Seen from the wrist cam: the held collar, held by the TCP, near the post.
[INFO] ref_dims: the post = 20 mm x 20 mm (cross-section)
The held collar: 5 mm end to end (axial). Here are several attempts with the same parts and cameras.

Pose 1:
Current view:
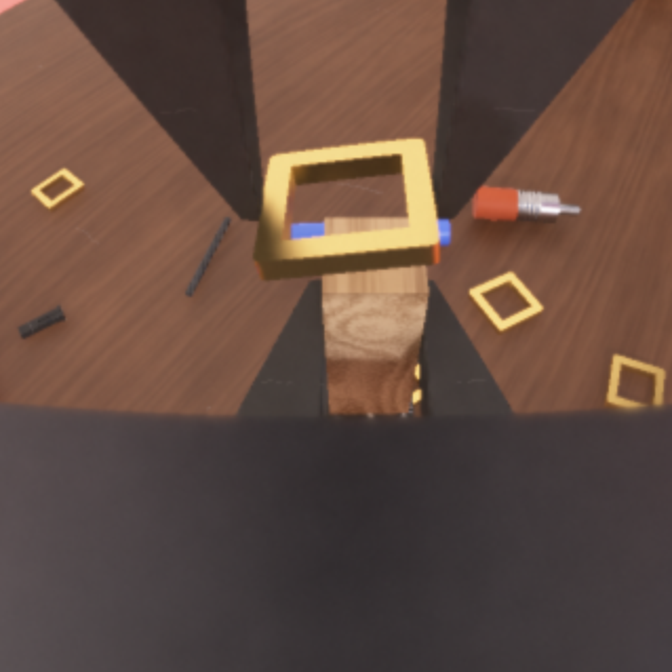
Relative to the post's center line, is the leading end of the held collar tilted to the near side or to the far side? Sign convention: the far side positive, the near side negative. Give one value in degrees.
-4
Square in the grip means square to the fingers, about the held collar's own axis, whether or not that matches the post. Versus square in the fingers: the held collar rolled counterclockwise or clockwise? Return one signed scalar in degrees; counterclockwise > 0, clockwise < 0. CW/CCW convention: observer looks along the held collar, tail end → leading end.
0
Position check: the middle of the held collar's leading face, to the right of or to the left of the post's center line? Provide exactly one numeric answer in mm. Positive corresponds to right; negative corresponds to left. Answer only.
-5
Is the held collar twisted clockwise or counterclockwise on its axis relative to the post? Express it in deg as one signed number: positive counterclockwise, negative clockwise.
0
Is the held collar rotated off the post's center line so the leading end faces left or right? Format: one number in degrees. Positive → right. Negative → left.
8
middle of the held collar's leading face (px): (349, 214)

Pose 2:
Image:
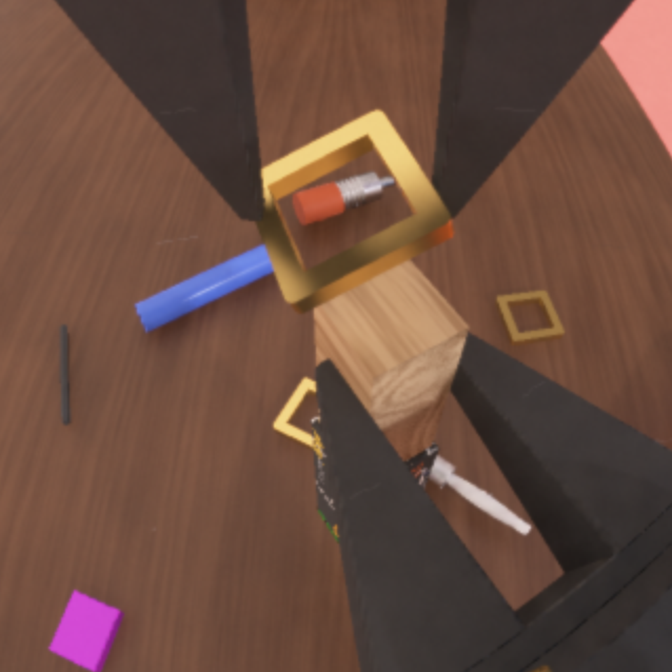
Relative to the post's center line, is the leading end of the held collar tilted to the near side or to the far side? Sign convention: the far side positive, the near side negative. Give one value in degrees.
14
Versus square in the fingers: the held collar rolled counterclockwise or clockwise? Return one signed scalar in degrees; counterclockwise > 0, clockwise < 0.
22
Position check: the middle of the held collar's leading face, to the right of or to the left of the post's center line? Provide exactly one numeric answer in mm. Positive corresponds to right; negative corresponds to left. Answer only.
-9
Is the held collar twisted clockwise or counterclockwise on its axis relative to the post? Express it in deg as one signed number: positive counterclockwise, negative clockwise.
-11
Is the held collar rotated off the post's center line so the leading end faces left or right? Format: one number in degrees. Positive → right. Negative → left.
17
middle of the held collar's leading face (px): (345, 213)

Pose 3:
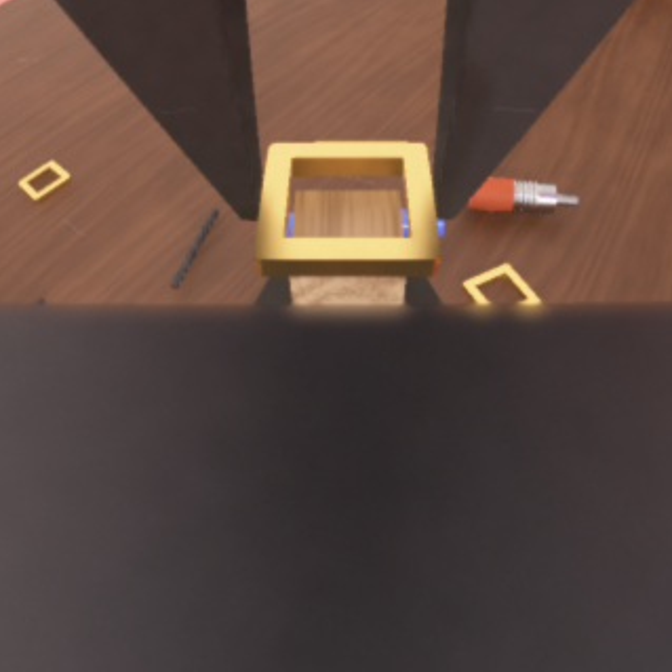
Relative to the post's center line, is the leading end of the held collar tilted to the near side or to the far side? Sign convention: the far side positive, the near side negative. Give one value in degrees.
0
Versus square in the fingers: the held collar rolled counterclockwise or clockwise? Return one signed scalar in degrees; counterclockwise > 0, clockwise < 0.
0
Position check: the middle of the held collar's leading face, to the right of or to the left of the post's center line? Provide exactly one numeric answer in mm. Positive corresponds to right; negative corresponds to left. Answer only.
0
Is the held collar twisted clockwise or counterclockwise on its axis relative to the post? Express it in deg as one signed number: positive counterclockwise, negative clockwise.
0
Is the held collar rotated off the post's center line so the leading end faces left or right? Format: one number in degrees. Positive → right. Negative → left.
0
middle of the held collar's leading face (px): (347, 214)

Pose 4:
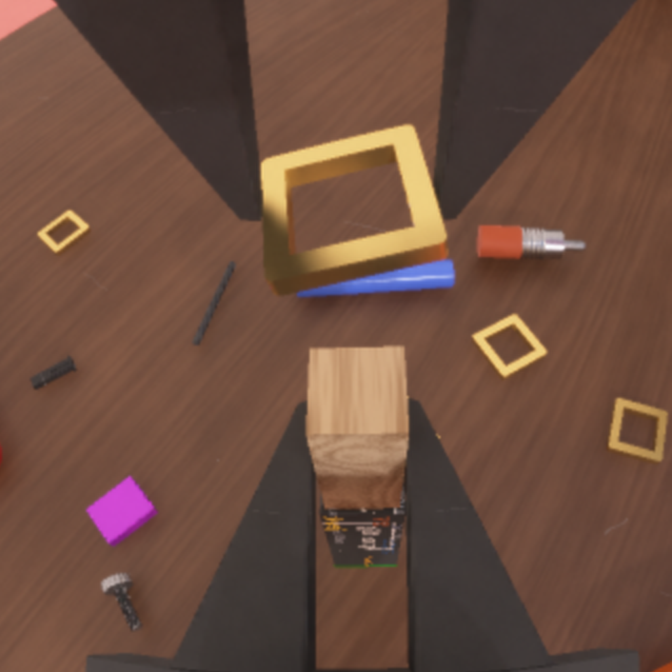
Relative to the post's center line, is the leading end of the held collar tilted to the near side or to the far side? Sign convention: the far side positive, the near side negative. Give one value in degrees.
3
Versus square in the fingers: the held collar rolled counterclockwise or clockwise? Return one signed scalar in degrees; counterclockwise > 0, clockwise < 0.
7
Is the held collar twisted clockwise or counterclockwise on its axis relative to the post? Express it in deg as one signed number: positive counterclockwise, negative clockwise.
6
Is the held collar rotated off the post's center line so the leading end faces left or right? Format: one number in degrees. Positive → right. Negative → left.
10
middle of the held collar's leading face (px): (350, 213)

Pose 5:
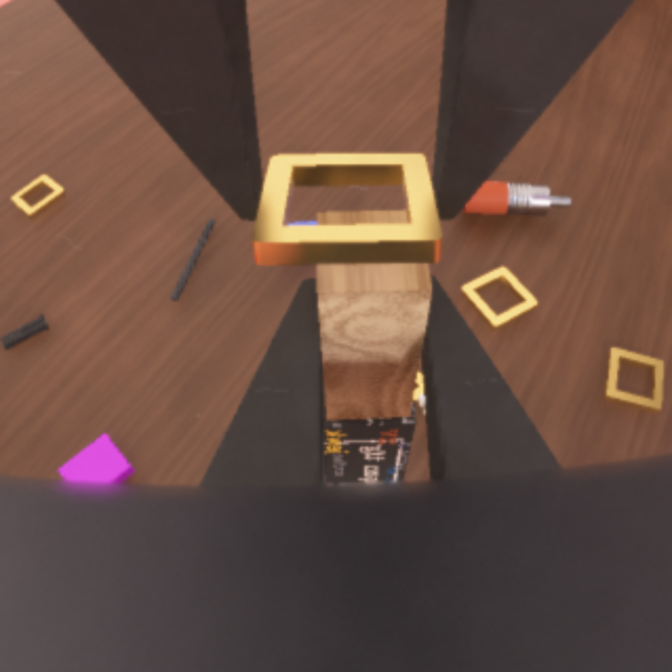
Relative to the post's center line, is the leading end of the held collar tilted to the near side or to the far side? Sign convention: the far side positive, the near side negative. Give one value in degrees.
-12
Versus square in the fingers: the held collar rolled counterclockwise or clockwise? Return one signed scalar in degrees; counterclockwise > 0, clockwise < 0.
0
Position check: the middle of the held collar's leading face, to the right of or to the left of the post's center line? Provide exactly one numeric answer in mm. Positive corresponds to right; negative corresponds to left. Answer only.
-4
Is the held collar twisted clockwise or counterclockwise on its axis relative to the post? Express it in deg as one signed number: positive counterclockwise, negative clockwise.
-2
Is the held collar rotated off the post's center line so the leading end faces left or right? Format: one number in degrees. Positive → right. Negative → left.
1
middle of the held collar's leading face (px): (347, 214)

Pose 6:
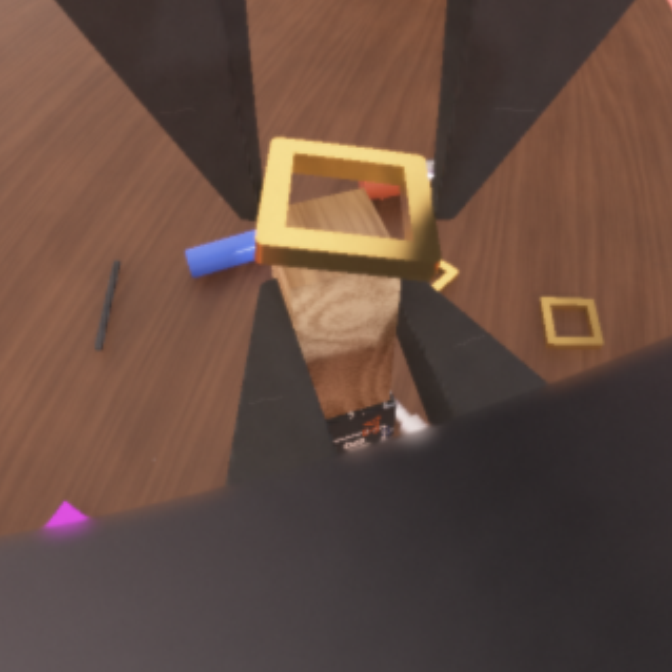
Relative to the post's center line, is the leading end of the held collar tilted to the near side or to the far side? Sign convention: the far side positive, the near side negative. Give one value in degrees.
-3
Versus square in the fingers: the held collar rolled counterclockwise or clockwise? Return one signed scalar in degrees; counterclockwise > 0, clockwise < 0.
0
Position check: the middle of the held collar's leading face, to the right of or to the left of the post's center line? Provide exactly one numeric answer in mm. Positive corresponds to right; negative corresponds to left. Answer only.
3
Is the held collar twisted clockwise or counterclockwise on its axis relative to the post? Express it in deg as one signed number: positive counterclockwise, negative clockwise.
-18
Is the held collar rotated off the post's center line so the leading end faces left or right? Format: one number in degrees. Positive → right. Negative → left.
-9
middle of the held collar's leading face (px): (345, 214)

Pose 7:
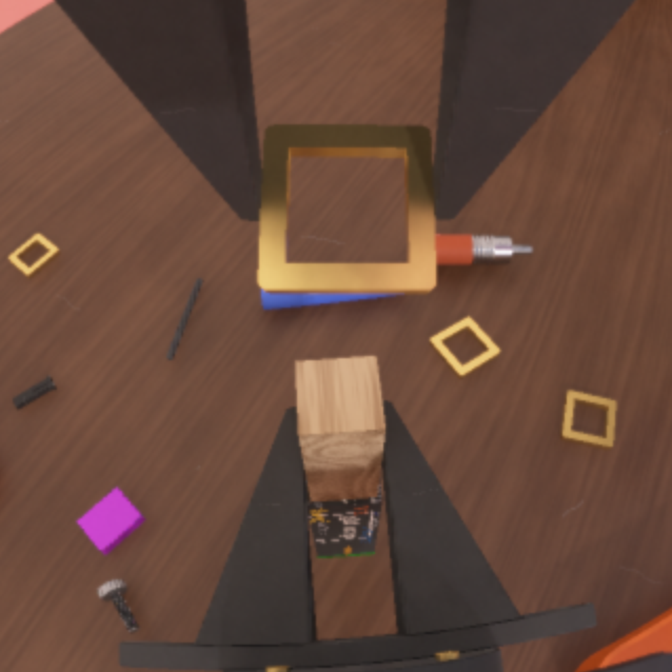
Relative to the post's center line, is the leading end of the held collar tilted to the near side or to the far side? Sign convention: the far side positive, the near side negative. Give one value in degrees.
29
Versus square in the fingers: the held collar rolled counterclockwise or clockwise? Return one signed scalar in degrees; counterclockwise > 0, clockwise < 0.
0
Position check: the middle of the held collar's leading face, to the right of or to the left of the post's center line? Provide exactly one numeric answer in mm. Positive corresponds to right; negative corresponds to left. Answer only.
2
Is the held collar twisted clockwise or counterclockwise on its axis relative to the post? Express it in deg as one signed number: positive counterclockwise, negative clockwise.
-5
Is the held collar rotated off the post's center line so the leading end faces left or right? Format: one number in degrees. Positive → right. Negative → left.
0
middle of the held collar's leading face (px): (347, 211)

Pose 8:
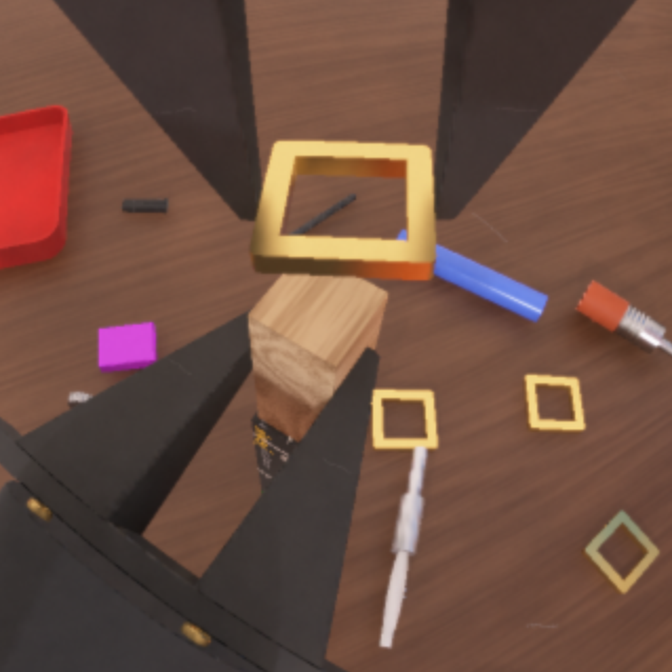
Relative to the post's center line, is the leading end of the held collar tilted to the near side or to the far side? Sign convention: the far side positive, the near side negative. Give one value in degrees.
-3
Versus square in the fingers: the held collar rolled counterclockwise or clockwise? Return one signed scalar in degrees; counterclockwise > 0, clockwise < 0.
-4
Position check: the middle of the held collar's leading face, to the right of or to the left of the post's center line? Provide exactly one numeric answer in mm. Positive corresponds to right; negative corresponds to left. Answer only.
3
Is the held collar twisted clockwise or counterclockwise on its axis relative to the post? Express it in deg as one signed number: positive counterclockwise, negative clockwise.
27
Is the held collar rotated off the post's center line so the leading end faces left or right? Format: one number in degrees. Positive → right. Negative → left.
5
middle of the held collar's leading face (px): (347, 214)
